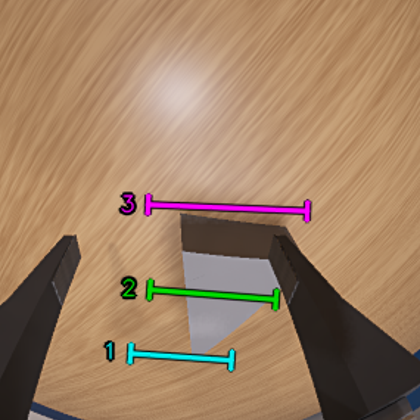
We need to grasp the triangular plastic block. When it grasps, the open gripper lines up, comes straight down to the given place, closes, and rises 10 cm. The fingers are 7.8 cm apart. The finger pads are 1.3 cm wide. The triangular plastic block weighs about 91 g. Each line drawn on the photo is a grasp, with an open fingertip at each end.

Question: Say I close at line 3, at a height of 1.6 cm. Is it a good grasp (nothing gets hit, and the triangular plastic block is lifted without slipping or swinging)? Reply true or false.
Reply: false
